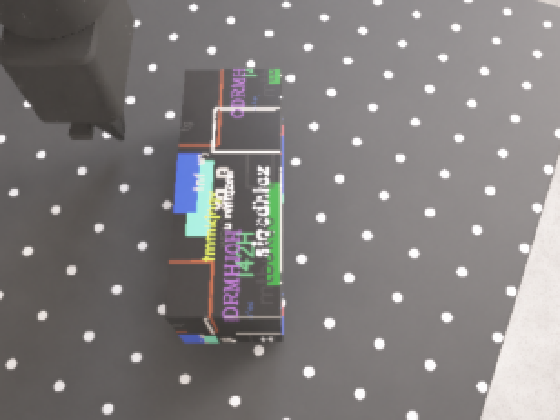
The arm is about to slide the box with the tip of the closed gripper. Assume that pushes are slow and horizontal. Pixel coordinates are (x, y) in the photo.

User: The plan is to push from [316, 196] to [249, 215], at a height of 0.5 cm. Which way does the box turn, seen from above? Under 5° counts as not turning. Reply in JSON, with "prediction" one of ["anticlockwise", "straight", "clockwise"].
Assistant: {"prediction": "straight"}
